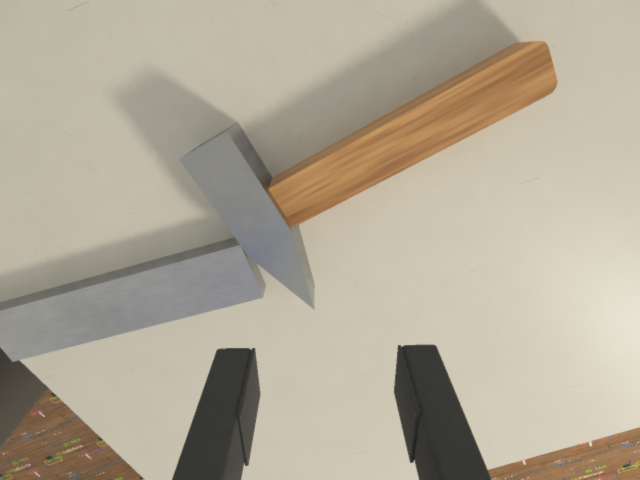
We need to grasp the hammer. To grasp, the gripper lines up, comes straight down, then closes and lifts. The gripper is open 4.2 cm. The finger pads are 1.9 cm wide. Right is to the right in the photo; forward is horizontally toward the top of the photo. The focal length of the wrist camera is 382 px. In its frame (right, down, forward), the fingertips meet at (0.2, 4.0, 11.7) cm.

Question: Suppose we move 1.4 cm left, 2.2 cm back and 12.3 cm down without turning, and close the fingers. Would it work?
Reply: No.

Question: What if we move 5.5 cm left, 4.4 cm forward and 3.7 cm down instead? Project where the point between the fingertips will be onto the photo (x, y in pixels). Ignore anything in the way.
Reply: (165, 194)

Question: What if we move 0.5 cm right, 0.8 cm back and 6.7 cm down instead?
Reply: (335, 279)

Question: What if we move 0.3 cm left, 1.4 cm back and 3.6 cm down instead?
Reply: (316, 330)

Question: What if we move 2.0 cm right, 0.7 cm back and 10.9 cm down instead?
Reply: (356, 238)
